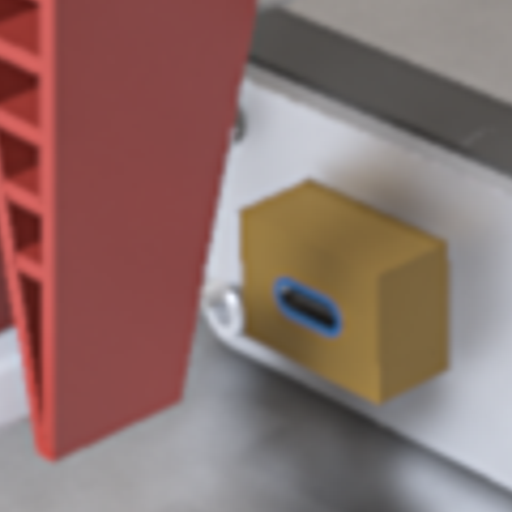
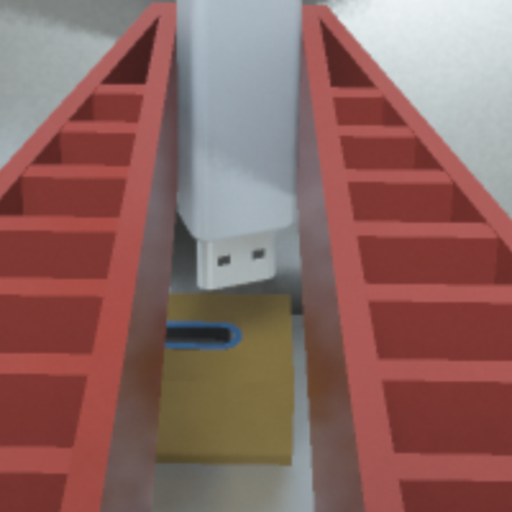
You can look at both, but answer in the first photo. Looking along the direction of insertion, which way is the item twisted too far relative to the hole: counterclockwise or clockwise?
counterclockwise
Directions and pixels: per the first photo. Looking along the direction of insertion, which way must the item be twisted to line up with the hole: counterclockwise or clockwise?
clockwise
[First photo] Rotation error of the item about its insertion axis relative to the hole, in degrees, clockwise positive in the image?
-20
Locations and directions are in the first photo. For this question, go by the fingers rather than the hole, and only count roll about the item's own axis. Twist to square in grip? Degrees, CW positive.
+20°
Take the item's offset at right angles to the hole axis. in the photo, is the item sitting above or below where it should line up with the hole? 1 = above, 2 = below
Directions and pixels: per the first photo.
1
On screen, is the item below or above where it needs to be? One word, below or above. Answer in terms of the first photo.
above
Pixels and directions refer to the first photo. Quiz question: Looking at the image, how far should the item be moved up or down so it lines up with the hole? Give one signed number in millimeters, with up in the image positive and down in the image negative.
-6.2 mm
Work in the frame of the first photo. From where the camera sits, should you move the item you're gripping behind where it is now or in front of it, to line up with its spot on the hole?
In front
